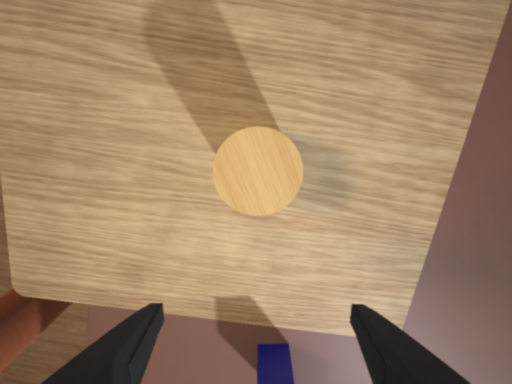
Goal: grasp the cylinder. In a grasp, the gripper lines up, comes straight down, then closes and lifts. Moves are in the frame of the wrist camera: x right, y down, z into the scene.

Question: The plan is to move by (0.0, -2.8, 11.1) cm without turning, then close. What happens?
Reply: A finger catches its edge, and pushes it aside.

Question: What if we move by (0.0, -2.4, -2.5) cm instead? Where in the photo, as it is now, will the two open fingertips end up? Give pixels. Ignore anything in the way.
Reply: (130, 266) and (384, 267)
